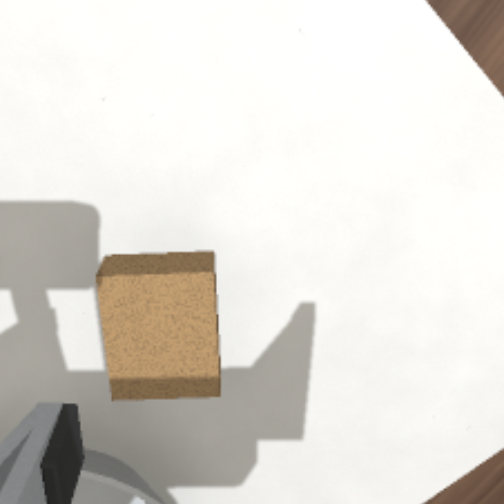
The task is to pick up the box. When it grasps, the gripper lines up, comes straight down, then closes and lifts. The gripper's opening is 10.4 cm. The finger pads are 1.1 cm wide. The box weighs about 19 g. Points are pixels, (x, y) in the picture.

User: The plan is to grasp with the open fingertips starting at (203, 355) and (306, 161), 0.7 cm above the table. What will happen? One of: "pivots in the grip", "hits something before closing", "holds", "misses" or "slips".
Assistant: hits something before closing
